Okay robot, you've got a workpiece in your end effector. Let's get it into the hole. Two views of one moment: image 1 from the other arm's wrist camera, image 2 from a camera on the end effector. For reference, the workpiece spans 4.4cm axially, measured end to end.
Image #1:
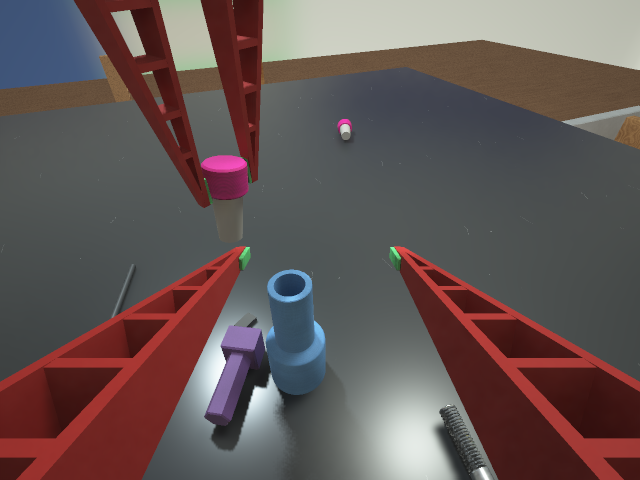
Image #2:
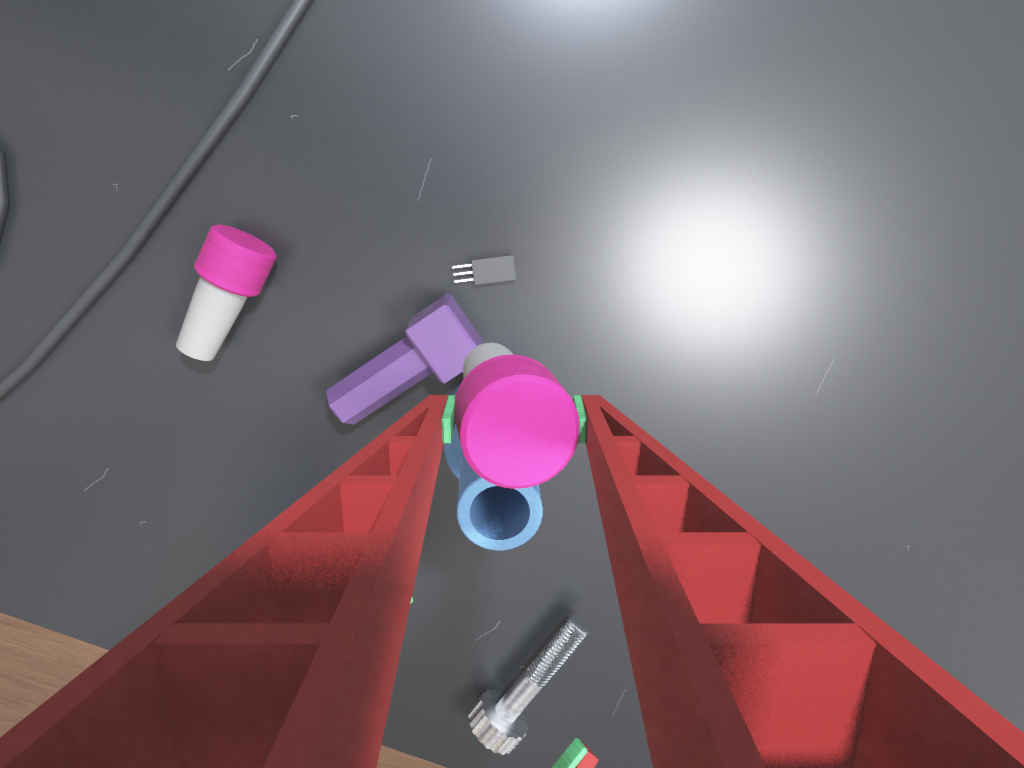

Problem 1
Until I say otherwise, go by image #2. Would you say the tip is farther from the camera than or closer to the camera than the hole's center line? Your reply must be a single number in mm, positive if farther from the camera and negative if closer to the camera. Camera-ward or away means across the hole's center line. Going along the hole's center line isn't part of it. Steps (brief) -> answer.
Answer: Image #2: tip at (489, 368), hole at (499, 513)
Image #1: tip at (231, 236), hole at (289, 284)
Let g be the gap along the axis, d the offset away from image #2's camera, and s the offset to the right in image #2
s ≈ -1.5 mm
In image #2 it looks -33.9 mm out along the axis: 0.47 g + 0.88 d + 0.01 s = -33.9
In image #1 it looks 30.7 mm out along the axis: 0.7 g - 0.54 d + 0.46 s = 30.7
Solving: g = 10.7 mm, d = -44.2 mm
=> -44.2

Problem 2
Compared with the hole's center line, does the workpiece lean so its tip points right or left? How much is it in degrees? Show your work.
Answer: Tip at (489, 368)
30 mm back along its center line: (509, 410)
If it were straight, that would be at (490, 411)
The difference has a component of 19.5 px right
At about 5.06 px/mm, that's 19.5 / 5.06 = 3.9 mm
Its rear end leans asin(3.9 / 30) = 7° that way, so its tip points left
=> left, 7°
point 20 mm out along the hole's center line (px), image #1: (286, 255)
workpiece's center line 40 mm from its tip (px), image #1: (224, 168)
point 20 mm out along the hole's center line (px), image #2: (501, 552)
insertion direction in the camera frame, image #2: [-0.04, -0.30, 0.95]
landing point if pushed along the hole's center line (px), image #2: (489, 357)
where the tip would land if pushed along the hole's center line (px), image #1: (234, 250)
